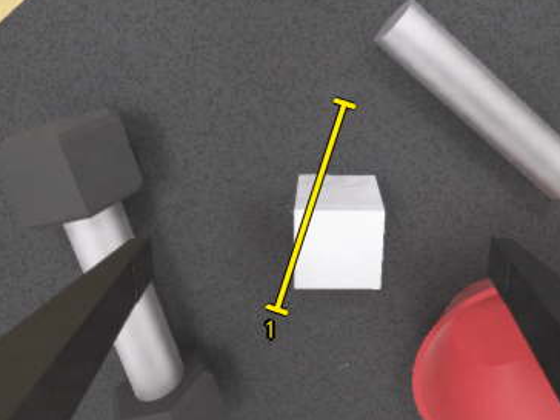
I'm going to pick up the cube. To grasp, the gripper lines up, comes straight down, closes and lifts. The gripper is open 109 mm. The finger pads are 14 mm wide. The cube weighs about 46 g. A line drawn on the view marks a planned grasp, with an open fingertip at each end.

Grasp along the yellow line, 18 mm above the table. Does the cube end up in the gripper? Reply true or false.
true
